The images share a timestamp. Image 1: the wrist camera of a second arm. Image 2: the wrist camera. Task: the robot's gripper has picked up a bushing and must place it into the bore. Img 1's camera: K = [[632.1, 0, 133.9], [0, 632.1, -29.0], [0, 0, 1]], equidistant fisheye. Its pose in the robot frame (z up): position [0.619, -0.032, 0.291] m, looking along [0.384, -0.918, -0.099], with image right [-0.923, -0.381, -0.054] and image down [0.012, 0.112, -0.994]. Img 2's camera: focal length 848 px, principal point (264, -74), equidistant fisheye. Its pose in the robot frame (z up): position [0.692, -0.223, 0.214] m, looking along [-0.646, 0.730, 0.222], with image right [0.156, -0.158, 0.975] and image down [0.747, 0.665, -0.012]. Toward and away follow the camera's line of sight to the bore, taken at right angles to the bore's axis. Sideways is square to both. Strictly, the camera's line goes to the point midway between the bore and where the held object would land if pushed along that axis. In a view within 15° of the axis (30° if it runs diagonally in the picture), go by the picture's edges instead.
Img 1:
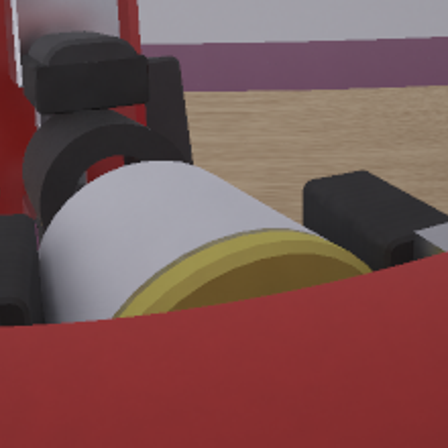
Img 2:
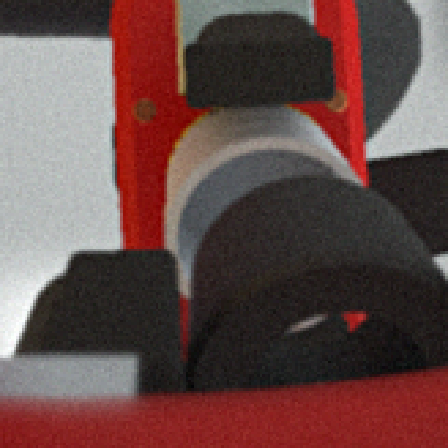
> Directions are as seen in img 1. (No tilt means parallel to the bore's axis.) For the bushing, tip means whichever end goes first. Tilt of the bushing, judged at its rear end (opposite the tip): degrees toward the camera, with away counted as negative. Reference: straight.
-2°
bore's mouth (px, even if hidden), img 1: (150, 270)
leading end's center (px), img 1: (119, 201)
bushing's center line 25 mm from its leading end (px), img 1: (89, 171)
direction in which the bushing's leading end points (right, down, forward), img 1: [0.28, -0.08, -0.96]
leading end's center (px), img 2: (308, 285)
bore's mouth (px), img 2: (272, 239)
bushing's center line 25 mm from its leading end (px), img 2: (336, 381)
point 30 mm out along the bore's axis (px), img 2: (299, 322)
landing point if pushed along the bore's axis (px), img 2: (281, 218)
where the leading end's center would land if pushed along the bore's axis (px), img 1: (172, 256)

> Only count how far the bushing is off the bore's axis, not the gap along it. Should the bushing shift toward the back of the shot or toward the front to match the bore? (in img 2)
Toward the back

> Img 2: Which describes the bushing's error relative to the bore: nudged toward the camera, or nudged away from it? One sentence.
It's nudged toward the camera.

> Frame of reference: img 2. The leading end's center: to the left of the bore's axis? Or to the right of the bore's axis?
right

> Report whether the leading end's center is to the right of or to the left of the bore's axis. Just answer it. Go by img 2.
right
